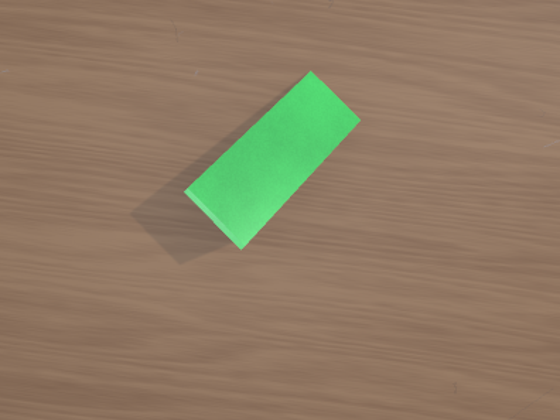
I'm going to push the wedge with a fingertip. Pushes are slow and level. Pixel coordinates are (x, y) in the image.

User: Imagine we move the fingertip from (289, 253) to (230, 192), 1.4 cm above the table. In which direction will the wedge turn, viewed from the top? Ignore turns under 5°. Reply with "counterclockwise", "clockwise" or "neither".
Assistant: clockwise
